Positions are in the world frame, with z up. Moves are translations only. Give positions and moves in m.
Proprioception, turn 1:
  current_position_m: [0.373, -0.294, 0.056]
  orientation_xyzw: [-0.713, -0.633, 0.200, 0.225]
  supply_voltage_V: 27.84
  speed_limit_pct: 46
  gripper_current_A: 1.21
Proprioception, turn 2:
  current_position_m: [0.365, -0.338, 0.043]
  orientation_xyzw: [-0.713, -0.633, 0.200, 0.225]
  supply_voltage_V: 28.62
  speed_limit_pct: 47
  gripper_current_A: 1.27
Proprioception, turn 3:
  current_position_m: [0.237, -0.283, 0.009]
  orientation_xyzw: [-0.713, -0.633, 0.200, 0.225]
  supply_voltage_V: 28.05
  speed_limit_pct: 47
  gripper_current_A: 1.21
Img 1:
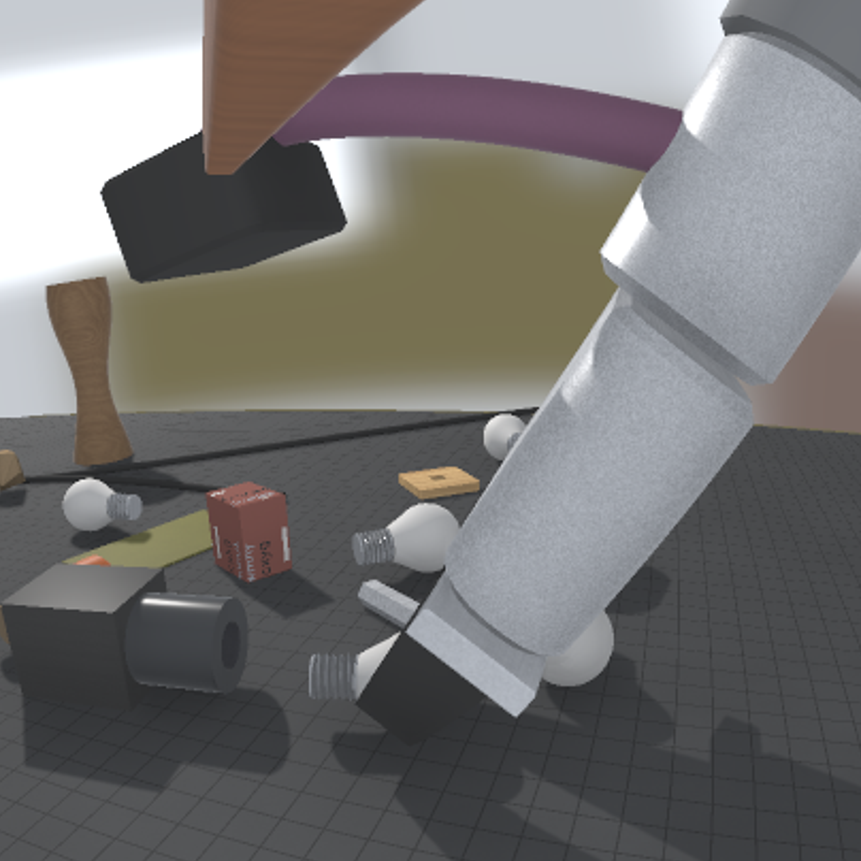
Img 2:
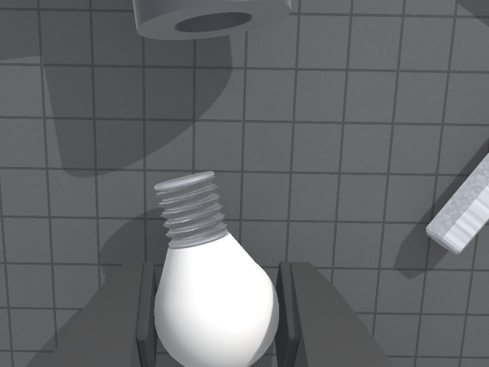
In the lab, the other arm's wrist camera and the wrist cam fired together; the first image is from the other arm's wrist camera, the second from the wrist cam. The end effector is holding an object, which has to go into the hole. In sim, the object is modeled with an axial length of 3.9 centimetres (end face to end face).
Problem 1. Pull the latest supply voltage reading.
28.05 V
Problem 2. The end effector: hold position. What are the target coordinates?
[0.237, -0.283, 0.009]
